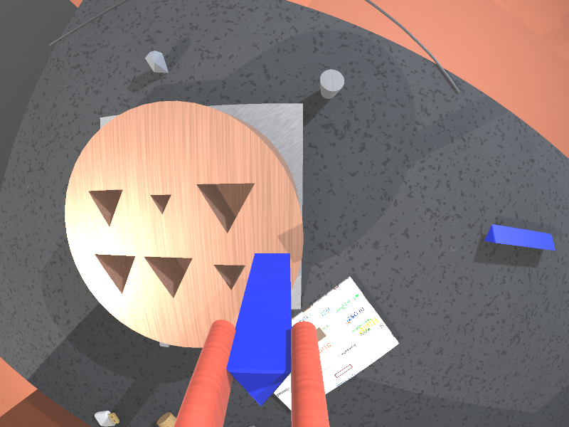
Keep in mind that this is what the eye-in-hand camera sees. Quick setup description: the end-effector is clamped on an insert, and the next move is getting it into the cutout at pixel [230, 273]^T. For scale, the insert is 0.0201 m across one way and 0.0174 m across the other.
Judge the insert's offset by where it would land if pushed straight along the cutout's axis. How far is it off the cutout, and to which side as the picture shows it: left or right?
22.9 mm to the right

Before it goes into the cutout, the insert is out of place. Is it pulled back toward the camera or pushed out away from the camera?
Pulled back
